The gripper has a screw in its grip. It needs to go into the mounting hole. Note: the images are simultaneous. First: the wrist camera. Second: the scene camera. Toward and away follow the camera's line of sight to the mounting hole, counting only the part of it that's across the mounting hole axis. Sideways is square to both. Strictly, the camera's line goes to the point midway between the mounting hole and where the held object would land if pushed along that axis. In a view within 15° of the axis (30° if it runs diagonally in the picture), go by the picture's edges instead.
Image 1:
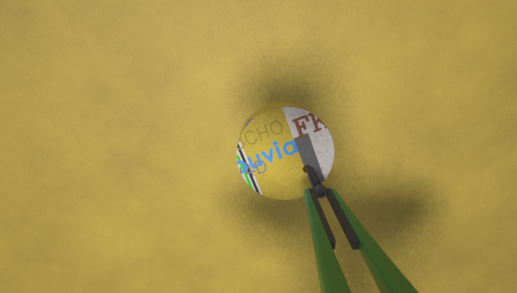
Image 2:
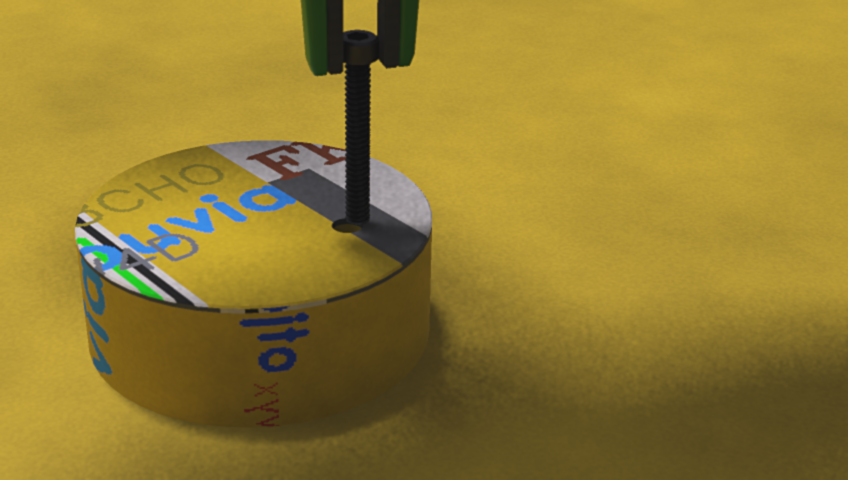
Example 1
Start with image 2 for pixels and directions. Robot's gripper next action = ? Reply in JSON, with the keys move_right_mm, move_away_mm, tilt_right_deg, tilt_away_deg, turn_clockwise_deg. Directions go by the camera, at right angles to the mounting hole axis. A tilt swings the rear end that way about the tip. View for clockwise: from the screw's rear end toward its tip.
{"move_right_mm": -1.6, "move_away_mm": -0.5, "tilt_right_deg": 0, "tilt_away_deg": 1, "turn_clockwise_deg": 0}
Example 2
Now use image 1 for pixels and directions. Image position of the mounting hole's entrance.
x=306, y=168
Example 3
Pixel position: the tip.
x=310, y=169
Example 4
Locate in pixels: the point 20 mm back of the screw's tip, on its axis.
x=316, y=183
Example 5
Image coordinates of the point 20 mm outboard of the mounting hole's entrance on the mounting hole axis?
x=313, y=182
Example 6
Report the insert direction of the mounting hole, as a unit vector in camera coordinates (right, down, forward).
[0.00, -0.28, 0.96]
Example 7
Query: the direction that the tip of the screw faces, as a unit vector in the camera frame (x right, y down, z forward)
[0.00, -0.30, 0.96]
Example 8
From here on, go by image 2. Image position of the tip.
x=357, y=219
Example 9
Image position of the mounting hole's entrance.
x=347, y=225
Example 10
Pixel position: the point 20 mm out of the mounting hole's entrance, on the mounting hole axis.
x=346, y=108
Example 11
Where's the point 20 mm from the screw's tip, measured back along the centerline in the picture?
x=357, y=102
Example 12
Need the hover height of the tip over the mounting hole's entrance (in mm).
0.9
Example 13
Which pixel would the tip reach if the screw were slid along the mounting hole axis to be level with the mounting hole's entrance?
x=357, y=224
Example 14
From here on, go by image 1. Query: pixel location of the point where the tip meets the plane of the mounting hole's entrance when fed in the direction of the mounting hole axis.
x=309, y=168
